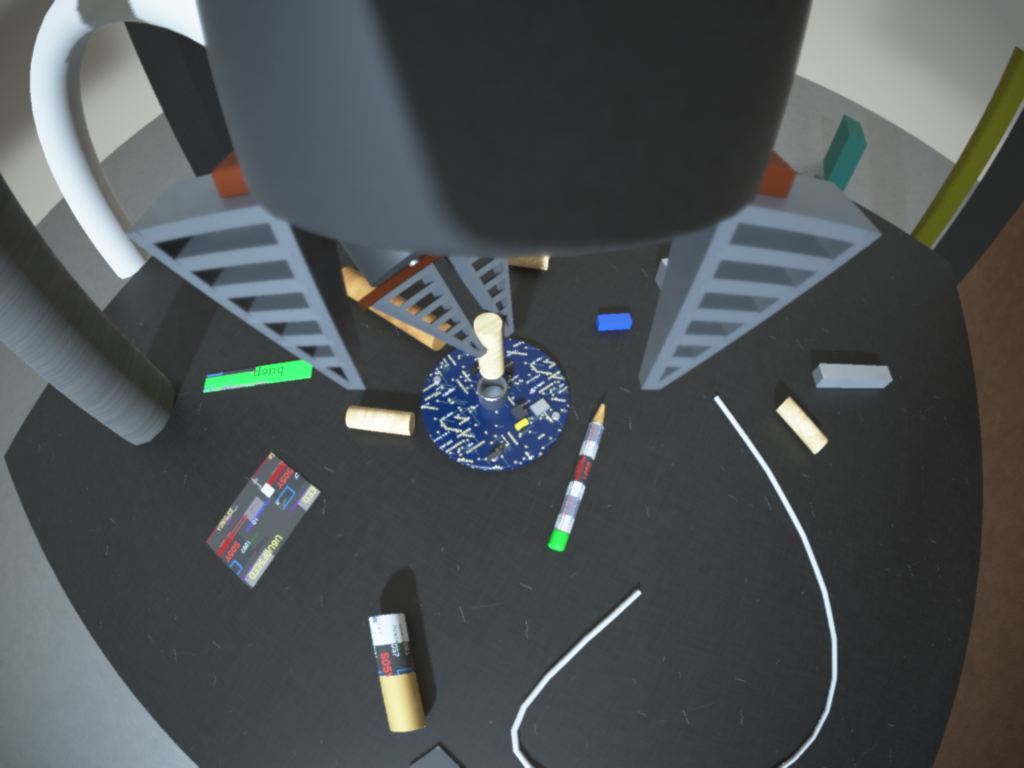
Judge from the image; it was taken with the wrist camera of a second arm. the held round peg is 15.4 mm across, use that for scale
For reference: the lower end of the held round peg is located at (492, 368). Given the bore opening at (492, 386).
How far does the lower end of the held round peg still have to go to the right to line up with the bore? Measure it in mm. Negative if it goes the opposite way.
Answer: -1
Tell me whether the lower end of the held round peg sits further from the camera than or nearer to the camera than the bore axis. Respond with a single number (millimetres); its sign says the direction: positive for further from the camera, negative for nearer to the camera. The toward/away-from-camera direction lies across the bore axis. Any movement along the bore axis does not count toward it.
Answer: 1
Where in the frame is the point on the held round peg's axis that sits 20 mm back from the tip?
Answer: (490, 350)
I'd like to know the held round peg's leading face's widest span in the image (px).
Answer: 24
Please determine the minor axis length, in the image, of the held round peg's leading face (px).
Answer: 21
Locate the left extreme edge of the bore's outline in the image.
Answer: (480, 387)
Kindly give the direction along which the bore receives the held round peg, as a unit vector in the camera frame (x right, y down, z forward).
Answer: [0.03, 0.49, 0.87]
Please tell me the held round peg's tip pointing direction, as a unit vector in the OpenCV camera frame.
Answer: [0.03, 0.49, 0.87]
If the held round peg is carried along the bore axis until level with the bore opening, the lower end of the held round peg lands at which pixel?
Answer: (493, 385)
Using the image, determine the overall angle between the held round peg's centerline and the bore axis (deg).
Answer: 0.0
